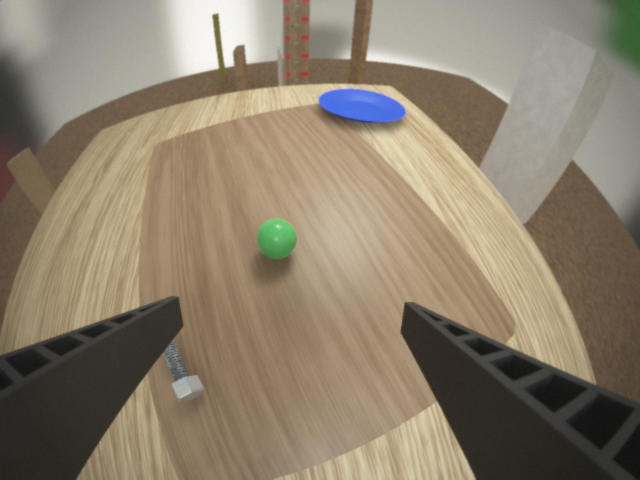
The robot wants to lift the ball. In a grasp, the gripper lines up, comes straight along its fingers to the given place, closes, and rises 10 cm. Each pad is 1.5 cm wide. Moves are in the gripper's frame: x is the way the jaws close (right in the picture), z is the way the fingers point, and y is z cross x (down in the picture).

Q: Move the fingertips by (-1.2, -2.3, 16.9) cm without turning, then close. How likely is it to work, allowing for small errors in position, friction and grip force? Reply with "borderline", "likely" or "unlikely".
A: likely

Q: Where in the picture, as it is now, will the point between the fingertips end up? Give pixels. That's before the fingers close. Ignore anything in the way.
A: (291, 227)

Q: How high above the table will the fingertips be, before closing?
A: 1.7 cm
